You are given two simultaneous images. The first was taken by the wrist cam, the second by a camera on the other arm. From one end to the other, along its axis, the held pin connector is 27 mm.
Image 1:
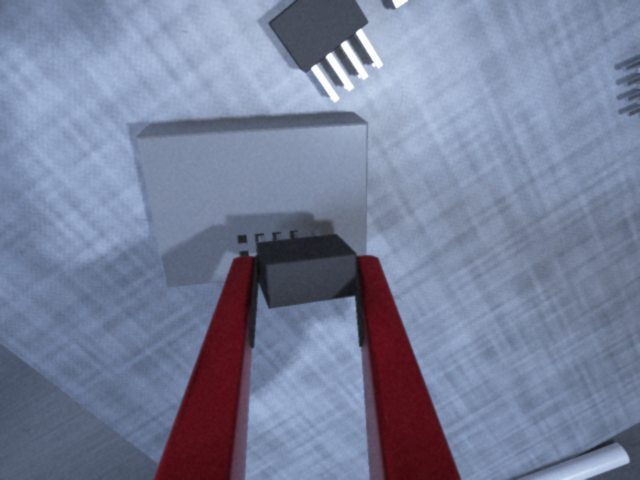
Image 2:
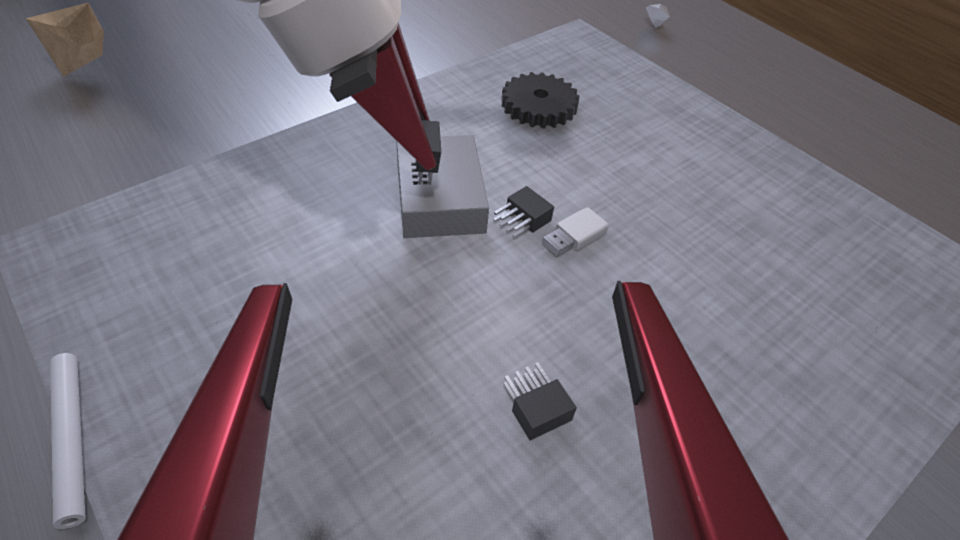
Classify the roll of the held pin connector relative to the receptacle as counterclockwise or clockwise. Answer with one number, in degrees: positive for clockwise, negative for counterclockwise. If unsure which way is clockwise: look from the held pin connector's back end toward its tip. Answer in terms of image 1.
2

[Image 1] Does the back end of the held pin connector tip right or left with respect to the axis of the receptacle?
right

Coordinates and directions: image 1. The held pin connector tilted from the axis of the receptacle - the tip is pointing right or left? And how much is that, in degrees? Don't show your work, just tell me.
8° left

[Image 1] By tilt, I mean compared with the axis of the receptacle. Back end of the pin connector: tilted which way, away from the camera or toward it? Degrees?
Toward the camera, 5°

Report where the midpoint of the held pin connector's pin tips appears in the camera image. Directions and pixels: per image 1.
[288, 243]

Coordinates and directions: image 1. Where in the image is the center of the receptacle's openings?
[269, 245]

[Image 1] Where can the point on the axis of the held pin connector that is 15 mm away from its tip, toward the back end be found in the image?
[300, 262]

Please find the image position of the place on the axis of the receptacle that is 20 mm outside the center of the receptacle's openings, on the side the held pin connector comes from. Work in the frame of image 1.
[273, 278]

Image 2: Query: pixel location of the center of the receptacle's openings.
[419, 173]

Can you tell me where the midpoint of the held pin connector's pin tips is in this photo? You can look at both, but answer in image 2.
[424, 172]

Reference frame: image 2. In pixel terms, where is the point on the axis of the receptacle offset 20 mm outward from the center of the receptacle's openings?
[418, 143]

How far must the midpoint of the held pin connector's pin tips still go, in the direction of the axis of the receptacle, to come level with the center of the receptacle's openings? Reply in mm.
5.0 mm

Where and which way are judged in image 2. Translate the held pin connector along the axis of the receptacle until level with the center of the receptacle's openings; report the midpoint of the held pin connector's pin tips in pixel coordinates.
[424, 179]

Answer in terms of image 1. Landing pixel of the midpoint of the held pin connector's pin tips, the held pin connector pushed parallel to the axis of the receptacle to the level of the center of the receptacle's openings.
[287, 236]

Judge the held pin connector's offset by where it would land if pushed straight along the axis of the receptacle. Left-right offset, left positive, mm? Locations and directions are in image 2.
-2.6 mm
